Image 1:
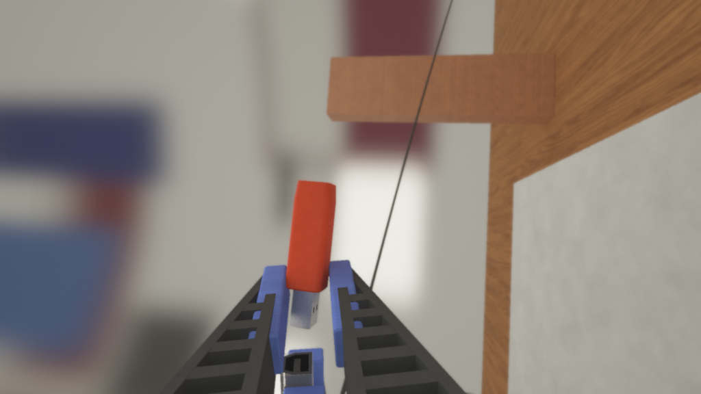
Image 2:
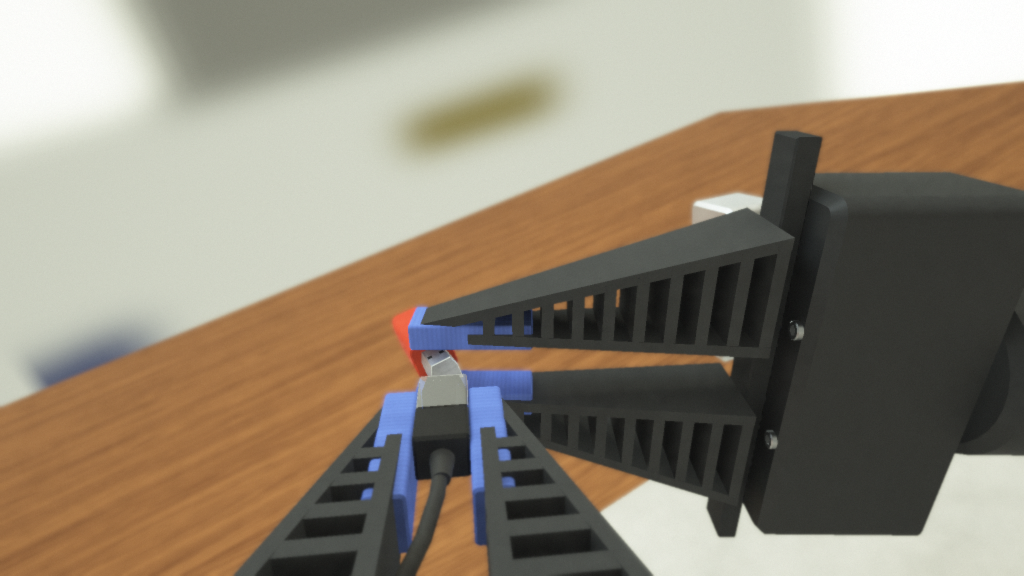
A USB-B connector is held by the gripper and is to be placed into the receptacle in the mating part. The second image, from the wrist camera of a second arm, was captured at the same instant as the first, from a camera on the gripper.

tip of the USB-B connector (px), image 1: (302, 324)
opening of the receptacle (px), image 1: (297, 363)
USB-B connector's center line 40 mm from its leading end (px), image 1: (315, 204)
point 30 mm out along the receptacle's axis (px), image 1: (294, 282)
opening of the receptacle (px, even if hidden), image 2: (444, 394)
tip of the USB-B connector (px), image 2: (445, 372)
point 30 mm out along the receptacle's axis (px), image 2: (446, 339)
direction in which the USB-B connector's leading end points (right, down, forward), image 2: [0.38, 0.20, -0.90]
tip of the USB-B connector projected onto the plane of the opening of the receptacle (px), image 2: (444, 402)
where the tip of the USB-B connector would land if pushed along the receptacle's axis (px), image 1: (304, 362)
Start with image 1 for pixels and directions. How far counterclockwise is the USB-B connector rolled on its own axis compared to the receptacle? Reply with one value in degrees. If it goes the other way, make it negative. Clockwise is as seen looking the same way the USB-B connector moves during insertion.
-17
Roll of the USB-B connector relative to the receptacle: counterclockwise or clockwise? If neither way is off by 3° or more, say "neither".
clockwise
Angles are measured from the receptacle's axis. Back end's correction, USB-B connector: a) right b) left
b
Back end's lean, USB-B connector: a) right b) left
a
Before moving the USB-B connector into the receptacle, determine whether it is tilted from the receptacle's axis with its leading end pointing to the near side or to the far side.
near side
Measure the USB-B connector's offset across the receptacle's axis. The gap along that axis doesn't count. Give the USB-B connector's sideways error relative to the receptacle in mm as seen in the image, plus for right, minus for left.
+2.3 mm
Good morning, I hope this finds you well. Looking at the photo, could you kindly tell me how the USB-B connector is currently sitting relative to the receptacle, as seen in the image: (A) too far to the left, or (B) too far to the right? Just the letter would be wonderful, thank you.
B
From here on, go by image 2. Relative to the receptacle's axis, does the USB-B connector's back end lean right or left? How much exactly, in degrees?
left, 16°
